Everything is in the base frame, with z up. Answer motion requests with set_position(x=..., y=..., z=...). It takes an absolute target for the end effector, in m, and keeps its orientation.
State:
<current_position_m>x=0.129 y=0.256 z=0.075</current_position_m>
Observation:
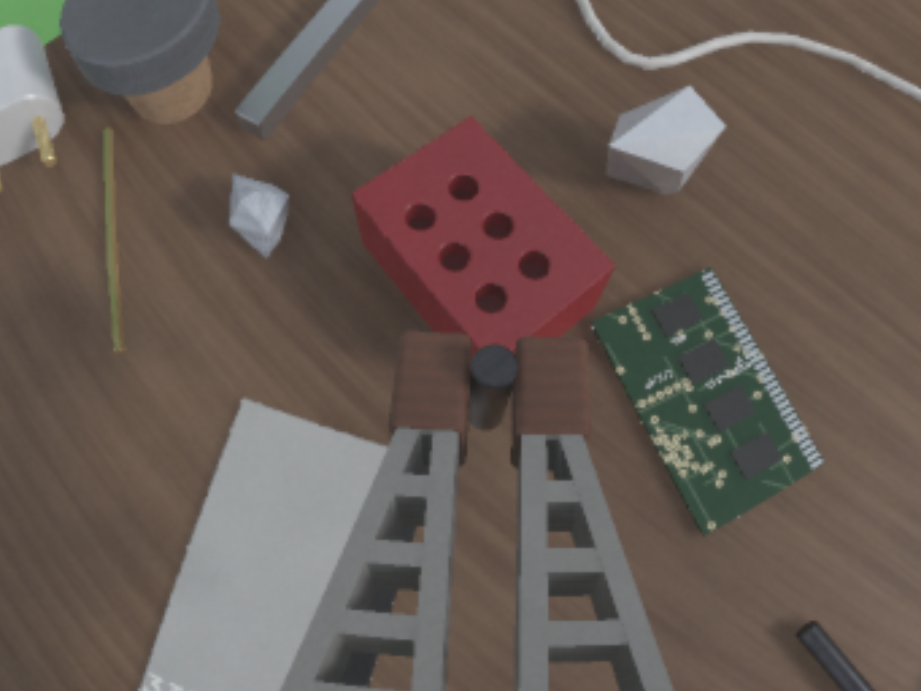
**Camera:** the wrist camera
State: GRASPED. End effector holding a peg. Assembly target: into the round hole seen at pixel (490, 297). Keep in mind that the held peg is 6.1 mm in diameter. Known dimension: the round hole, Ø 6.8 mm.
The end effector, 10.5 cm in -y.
set_position(x=0.129, y=0.151, z=0.075)
